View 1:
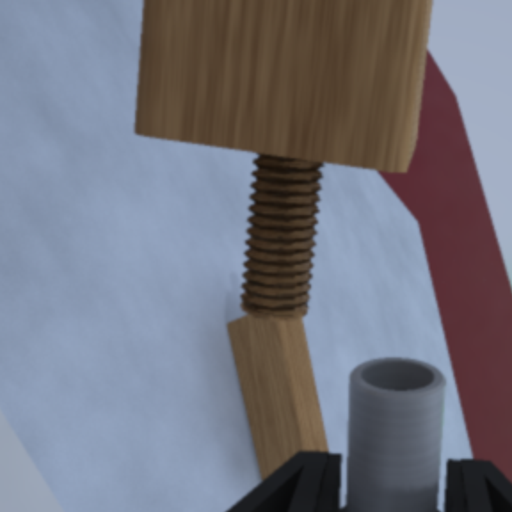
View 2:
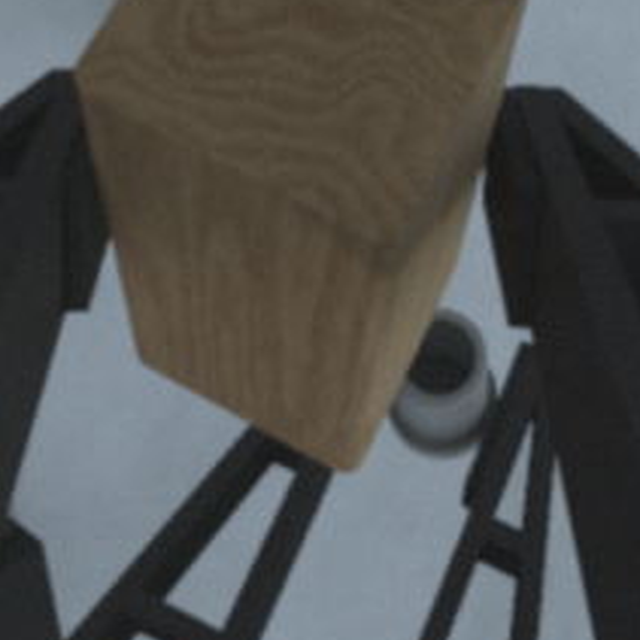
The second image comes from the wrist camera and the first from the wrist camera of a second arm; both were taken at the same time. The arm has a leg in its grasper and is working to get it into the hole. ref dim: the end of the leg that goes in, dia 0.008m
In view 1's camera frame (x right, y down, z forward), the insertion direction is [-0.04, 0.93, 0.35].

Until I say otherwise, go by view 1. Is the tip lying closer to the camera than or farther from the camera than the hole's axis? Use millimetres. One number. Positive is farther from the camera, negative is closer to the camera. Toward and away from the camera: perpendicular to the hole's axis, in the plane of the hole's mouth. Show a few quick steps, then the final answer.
View 1: tip at (274, 310), hole at (397, 375)
View 2: tip at (298, 346), hole at (438, 356)
Let g be the gap along the axis, d the offset away from view 1's camera, and s the offset to the right in view 1
s ≈ -15.0 mm
In view 1 it looks 6.7 mm out along the axis: 0.91 g + 0.4 d + 0.03 s = 6.7
In view 2 it looks 1.8 mm out along the axis: 0.22 g + 0.91 d - 0.36 s = 1.8
Solving: g = 10.7 mm, d = -6.6 mm
Answer: -6.6

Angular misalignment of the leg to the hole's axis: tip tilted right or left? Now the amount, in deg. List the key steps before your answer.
Tip at (274, 310)
30 mm back along its center line: (300, 38)
If it were straight, that would be at (271, 36)
The difference has a component of 28.2 px right
At about 9.73 px/mm, that's 28.2 / 9.73 = 2.9 mm
Its rear end leans asin(2.9 / 30) = 6° that way, so its tip points left
Answer: Left, 6°

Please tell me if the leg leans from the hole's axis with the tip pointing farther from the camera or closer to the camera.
Closer
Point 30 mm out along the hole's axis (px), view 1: (408, 136)
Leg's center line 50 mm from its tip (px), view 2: (303, 214)
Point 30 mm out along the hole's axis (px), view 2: (434, 292)
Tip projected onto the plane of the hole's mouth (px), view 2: (306, 367)
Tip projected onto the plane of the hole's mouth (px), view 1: (274, 395)

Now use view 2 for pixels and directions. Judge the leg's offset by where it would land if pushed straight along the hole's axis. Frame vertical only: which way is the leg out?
Toward the bottom

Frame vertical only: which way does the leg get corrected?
Toward the top
